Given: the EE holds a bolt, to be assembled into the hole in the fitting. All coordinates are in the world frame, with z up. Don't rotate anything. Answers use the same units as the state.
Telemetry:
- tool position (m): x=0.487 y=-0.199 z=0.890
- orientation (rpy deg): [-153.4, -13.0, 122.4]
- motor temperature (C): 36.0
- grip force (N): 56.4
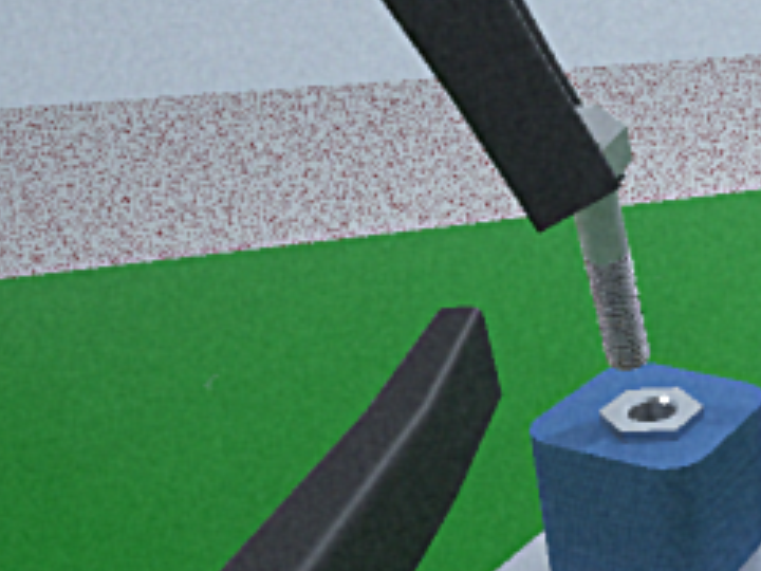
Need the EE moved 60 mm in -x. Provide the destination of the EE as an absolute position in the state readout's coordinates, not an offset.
x=0.427 y=-0.199 z=0.890
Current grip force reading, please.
56.4 N
